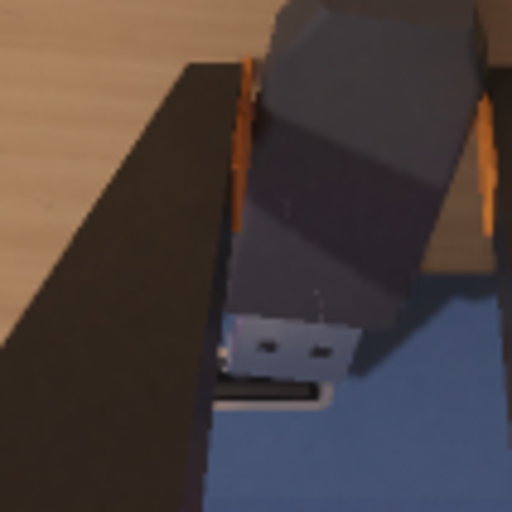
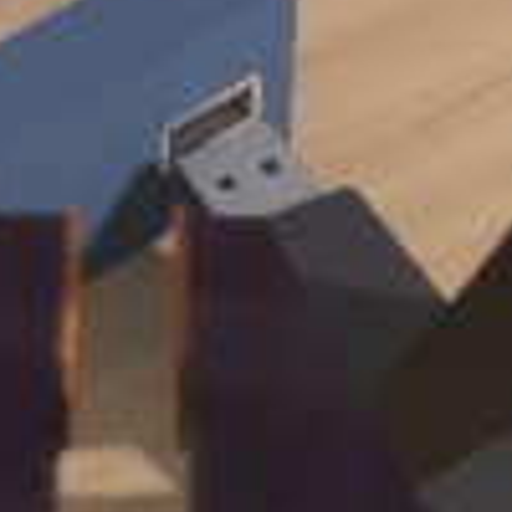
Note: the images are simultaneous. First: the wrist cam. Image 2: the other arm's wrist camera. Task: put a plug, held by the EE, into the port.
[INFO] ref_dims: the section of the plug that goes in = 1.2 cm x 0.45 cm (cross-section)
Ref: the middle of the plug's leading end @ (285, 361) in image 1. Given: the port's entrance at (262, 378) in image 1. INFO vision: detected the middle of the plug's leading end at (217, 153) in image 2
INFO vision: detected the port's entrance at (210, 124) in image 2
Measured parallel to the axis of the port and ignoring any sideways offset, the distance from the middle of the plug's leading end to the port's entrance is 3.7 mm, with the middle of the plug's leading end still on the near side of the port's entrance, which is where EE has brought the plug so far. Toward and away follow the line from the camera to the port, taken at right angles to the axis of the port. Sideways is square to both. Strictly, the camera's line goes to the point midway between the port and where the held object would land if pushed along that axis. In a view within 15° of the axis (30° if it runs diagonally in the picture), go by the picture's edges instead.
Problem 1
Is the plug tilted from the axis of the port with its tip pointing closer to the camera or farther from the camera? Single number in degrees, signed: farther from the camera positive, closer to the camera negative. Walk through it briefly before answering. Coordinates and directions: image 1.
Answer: Tip at (285, 361)
50 mm back along its center line: (388, 30)
If it were straight, that would be at (269, 90)
The difference has a component of 61.4 px farther from the camera
At about 10.21 px/mm, that's 61.4 / 10.21 = 6.0 mm
Its rear end leans asin(6.0 / 50) = 7° that way, so its tip points closer to the camera
So: -7
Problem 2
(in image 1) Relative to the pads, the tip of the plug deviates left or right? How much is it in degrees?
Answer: left, 11 deg
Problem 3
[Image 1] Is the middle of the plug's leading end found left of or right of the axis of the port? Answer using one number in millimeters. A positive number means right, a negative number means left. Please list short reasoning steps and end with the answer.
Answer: Tip at (285, 361), port at (262, 378)
Gap along the axis ≈ 3.7 mm
Pushed straight in, it lands at (286, 377)
Its miss has a component of 23.9 px right
Scale that way ≈ 9.81 px/mm
Offset = 23.9 / 9.81 = 2.4 mm
So: 2.4
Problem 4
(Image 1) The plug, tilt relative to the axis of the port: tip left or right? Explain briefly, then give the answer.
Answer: Tip at (285, 361)
50 mm back along its center line: (388, 30)
If it were straight, that would be at (269, 90)
The difference has a component of 124.9 px right
At about 12.27 px/mm, that's 124.9 / 12.27 = 10.2 mm
Its rear end leans asin(10.2 / 50) = 12° that way, so its tip points left
So: left
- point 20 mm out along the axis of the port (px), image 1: (254, 287)
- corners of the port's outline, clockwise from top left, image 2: (168, 132), (253, 82), (252, 116), (167, 166)
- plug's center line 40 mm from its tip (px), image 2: (431, 428)
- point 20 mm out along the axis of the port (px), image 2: (344, 220)
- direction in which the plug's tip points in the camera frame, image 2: [-0.50, -0.68, 0.54]
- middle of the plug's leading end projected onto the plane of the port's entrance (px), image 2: (193, 135)
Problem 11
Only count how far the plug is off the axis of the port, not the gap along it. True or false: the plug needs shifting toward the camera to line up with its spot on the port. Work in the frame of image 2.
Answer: False
